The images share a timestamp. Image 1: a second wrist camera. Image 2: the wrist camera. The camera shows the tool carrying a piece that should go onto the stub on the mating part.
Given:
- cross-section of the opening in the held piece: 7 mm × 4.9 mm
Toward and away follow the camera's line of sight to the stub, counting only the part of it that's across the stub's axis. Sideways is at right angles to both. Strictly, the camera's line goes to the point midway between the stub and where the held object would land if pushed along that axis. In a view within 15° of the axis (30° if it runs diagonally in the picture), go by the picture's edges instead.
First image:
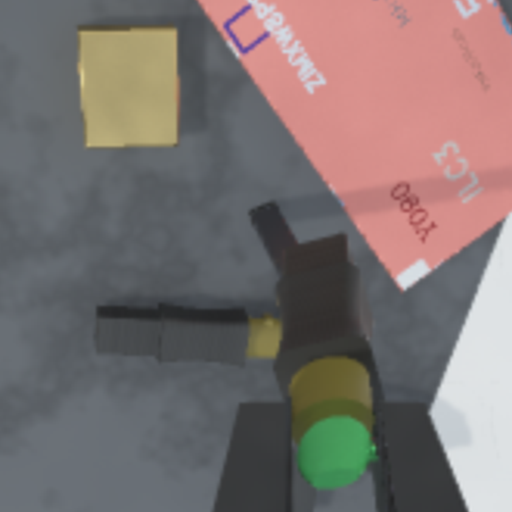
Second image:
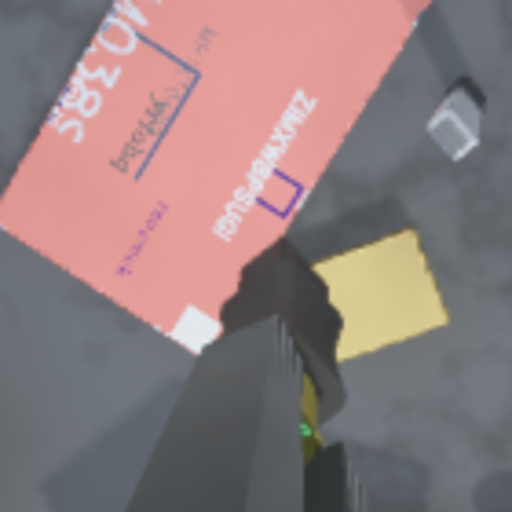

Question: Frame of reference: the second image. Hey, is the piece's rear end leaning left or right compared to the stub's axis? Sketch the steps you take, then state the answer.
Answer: Leading end at (284, 277)
10 mm back along its center line: (283, 301)
If it were straight, that would be at (274, 290)
The difference has a component of 8.5 px right
At about 6.87 px/mm, that's 8.5 / 6.87 = 1.2 mm
Its rear end leans asin(1.2 / 10) = 7° that way, so its leading end points left
=> Right

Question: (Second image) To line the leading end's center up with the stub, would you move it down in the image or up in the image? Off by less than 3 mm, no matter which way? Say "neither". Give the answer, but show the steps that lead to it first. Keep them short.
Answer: Leading end at (284, 277), stub at (451, 135)
Gap along the axis ≈ 1.2 mm
Pushed straight on, it lands at (286, 276)
Its miss has a component of 144.0 px down in the image
Scale that way ≈ 6.63 px/mm
Offset = 144.0 / 6.63 = 21.7 mm
=> Up

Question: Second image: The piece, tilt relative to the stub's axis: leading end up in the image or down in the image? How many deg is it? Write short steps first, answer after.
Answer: Leading end at (284, 277)
10 mm back along its center line: (283, 301)
If it were straight, that would be at (274, 290)
The difference has a component of 10.6 px down in the image
At about 6.81 px/mm, that's 10.6 / 6.81 = 1.6 mm
Its rear end leans asin(1.6 / 10) = 9° that way, so its leading end points up in the image
=> Up, 9 degrees

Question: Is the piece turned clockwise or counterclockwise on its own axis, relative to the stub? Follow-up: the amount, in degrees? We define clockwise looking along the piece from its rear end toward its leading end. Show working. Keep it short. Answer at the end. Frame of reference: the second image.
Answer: Across its leading end, its midline runs from (262, 295) to (307, 260)
Matched to the stub, that would run from (263, 296) to (306, 259)
So it's rolled about 2° clockwise
=> Clockwise, 2 degrees

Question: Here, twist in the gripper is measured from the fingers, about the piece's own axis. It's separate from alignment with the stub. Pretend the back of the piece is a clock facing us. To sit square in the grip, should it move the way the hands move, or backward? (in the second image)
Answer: It should move the way the hands move, 16°.

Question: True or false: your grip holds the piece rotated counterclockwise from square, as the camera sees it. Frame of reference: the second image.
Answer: True

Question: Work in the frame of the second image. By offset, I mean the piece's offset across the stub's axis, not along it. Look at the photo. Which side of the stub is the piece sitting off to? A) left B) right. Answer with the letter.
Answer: A

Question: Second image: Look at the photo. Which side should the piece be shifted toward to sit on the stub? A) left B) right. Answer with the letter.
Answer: B
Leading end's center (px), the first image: (321, 262)
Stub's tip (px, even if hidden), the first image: (370, 412)
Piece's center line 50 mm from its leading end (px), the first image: (331, 417)
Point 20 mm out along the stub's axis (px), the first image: (400, 467)
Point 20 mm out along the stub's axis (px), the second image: (446, 147)
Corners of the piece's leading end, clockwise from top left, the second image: (238, 269), (283, 233), (330, 286), (285, 321)
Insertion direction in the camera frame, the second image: [0.12, -0.17, 0.98]
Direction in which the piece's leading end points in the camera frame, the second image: [0.00, -0.32, 0.95]
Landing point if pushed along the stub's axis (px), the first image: (319, 259)

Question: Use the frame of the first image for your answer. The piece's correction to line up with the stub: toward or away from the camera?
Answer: Away

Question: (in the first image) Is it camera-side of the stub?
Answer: Yes.
